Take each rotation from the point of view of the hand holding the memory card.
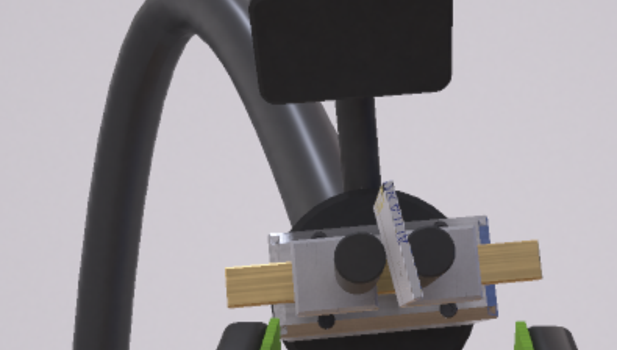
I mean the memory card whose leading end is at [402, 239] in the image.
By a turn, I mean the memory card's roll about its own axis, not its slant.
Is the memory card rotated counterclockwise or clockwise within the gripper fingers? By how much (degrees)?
clockwise, 9°

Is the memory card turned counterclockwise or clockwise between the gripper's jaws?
clockwise
